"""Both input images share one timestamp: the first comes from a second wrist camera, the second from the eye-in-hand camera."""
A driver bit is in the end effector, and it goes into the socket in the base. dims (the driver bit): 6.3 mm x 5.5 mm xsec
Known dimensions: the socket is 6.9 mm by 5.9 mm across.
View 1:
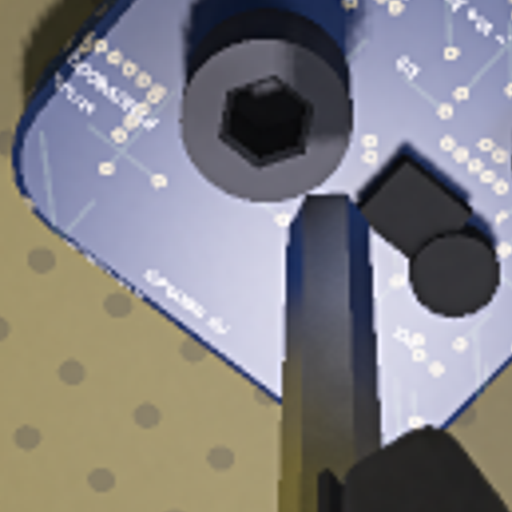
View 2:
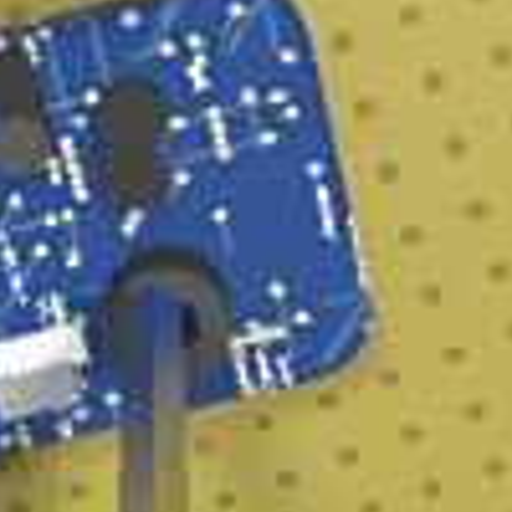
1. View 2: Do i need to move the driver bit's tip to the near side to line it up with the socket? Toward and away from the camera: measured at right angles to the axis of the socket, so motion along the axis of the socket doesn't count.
no

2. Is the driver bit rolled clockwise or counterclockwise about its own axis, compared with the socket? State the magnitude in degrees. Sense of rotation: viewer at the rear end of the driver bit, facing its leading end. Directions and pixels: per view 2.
clockwise, 15 degrees
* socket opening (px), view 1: (266, 122)
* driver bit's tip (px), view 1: (328, 225)
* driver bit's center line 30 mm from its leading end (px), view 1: (330, 401)
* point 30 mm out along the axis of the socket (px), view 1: (256, 271)
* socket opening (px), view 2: (167, 329)
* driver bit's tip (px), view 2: (153, 311)
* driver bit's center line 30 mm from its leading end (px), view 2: (153, 440)
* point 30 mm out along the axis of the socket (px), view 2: (171, 450)
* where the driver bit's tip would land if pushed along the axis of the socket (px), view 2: (153, 274)
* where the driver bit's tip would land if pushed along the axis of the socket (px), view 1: (327, 172)

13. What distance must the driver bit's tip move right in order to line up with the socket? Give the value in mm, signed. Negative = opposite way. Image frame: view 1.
-5

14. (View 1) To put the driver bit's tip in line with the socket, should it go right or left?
left
